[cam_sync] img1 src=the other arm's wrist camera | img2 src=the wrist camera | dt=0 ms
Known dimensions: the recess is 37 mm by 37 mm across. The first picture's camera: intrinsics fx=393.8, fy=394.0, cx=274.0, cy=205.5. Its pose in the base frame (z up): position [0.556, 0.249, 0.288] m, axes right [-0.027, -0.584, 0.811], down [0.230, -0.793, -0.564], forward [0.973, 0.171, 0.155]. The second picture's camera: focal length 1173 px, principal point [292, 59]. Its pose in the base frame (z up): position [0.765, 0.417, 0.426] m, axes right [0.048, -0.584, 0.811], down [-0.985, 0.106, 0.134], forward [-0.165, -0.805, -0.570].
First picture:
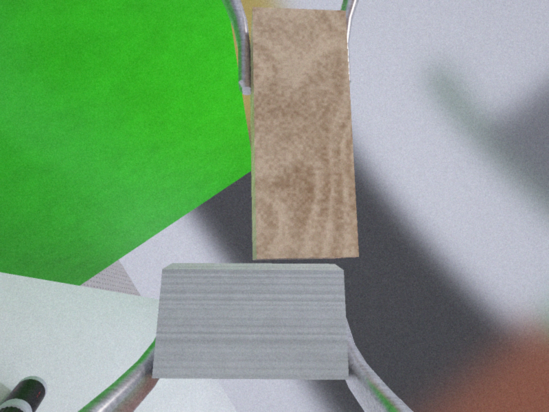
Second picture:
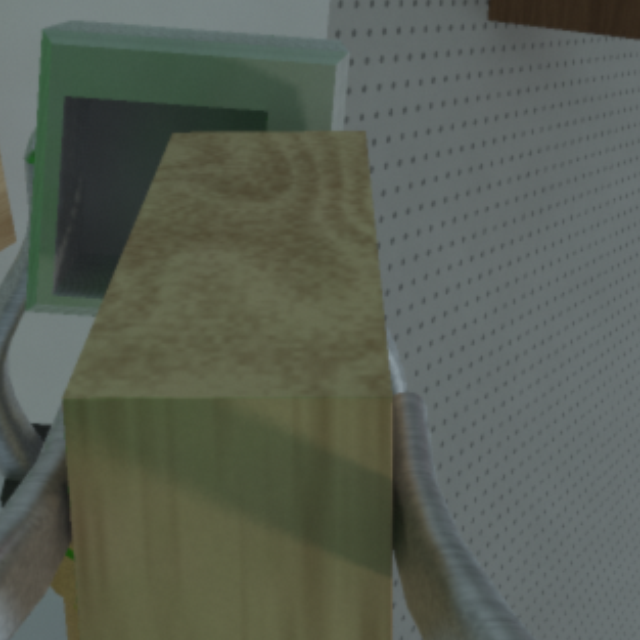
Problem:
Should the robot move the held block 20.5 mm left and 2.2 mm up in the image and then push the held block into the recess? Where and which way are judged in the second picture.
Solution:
Not yet. Swing the held block's rear end 2 degrees right and 9 degrees up in the image, pivoting on its leading end. Turn it 5 degrees clockwise, as seen from its rear end. Then make that move, and guide it straight in.
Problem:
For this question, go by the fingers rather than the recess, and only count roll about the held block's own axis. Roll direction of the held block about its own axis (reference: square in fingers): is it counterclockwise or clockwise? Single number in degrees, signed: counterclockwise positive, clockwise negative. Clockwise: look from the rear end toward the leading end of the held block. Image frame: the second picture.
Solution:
3
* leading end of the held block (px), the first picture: [300, 258]
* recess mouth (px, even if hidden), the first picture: [244, 272]
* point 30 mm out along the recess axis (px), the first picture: [246, 195]
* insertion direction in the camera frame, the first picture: [-0.01, 0.95, -0.31]
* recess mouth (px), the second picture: [159, 203]
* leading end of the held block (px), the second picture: [271, 221]
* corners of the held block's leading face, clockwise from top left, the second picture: [172, 132], [365, 130], [366, 308], [180, 308]
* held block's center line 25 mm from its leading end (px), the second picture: [263, 282]
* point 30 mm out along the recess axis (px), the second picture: [140, 243]
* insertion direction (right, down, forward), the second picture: [-0.01, -0.08, 1.00]
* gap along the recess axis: 5.2 mm
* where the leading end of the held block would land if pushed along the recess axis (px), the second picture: [271, 215]
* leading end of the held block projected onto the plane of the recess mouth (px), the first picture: [300, 272]
